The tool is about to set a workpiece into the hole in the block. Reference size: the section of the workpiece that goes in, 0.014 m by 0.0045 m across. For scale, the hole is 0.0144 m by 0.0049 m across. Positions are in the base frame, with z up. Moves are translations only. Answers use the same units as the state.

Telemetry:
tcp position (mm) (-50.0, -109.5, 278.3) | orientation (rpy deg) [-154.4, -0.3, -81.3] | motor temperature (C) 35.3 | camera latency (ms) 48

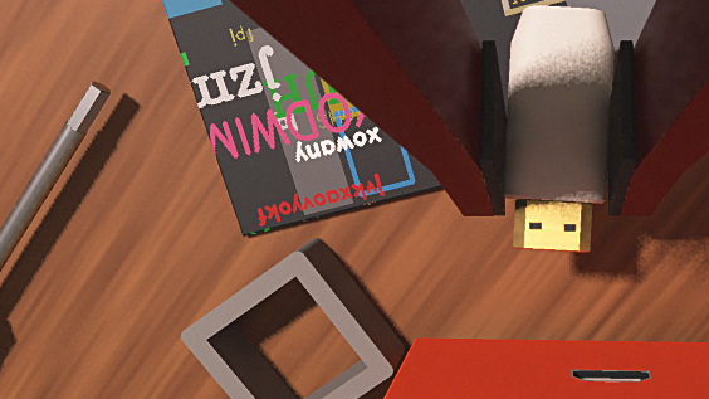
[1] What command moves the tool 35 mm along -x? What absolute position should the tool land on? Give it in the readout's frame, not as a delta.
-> (-85.0, -109.5, 278.3)
